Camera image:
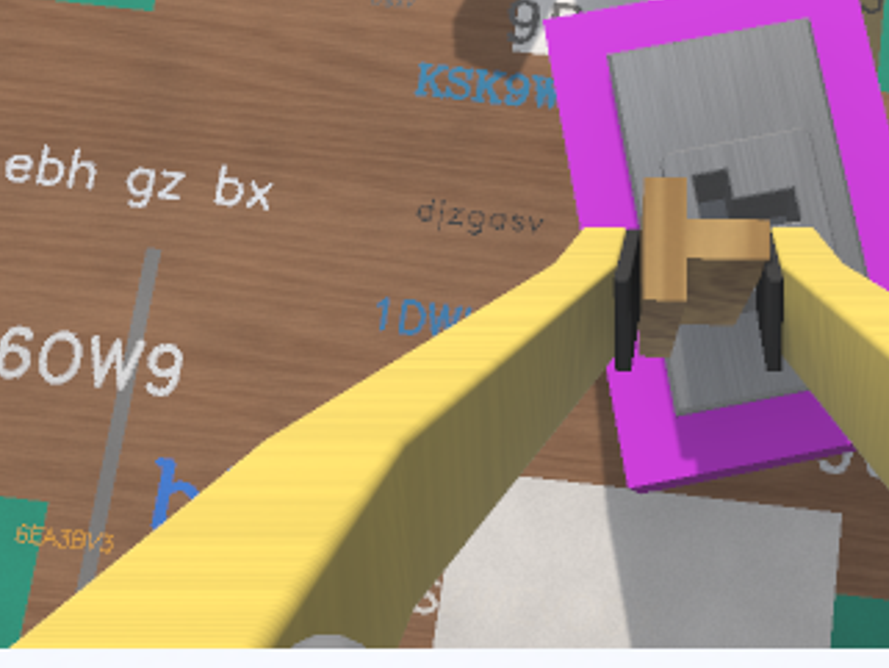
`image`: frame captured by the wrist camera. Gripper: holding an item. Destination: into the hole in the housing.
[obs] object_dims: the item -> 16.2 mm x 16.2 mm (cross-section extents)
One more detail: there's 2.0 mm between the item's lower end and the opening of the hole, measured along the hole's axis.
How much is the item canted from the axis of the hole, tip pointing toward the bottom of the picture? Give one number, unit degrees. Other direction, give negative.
1

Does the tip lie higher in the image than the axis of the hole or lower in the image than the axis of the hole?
Lower

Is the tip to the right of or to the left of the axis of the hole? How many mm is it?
10.9 mm left

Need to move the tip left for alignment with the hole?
No

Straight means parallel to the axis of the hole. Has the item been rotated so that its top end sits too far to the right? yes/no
yes

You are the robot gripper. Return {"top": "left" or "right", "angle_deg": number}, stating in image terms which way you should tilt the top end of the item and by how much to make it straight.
{"top": "left", "angle_deg": 3}

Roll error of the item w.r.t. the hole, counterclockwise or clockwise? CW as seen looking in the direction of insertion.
Clockwise

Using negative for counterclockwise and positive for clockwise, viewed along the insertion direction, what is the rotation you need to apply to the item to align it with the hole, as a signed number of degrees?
-11°

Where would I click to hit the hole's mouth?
(749, 213)

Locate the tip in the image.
(686, 309)

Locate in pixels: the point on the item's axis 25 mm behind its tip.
(695, 279)

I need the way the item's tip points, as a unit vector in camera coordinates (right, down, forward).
[-0.06, 0.21, 0.98]

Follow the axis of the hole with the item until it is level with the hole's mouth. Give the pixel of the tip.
(686, 311)

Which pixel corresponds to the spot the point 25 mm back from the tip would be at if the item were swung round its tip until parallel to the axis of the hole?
(685, 281)

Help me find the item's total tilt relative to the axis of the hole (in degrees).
3
